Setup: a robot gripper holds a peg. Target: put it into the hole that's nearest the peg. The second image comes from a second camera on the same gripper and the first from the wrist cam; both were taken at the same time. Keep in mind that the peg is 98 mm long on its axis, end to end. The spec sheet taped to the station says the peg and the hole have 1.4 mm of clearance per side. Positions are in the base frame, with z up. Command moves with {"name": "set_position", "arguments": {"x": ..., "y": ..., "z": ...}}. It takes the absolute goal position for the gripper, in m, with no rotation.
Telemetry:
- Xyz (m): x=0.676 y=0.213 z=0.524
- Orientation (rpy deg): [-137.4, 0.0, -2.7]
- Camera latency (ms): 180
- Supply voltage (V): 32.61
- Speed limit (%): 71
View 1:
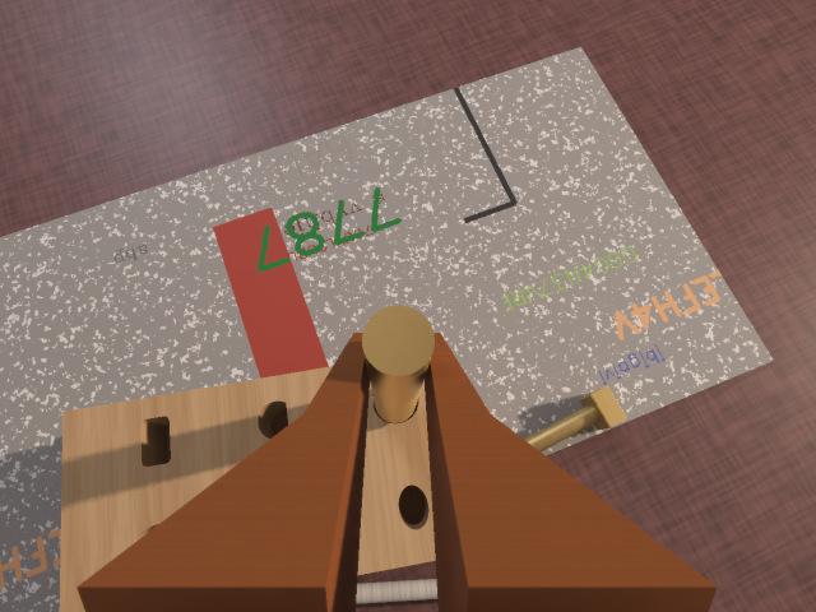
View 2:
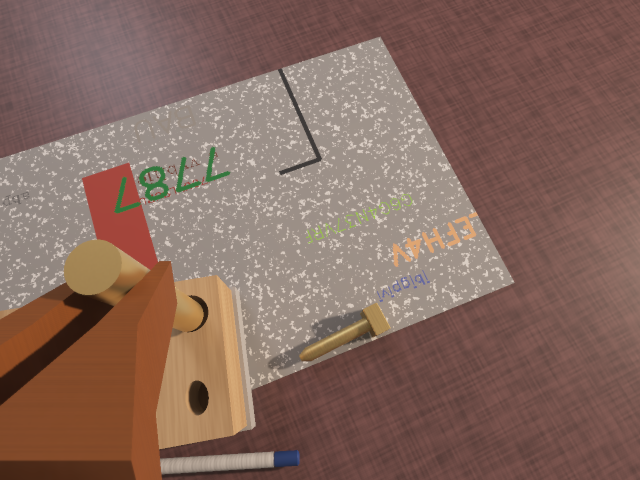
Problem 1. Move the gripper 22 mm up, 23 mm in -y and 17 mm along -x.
{"name": "set_position", "arguments": {"x": 0.659, "y": 0.190, "z": 0.546}}
